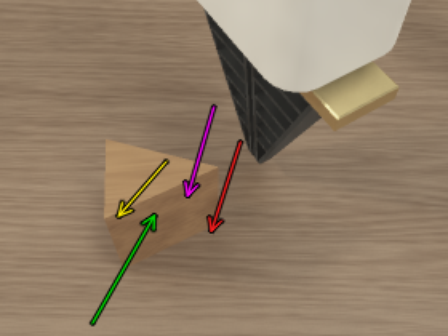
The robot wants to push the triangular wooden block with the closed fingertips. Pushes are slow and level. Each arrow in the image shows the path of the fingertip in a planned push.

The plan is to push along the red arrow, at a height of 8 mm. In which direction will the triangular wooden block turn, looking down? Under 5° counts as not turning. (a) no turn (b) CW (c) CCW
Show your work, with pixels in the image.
The push goes from [240, 141] to [211, 231].
In the image, it goes mostly down.
The center of mass is at [150, 203]. Projected to the push's height, it's at [153, 219].
The push's line passes right of the center of mass.
Pushing down, right of the center of mass, turns it clockwise.
Answer: b
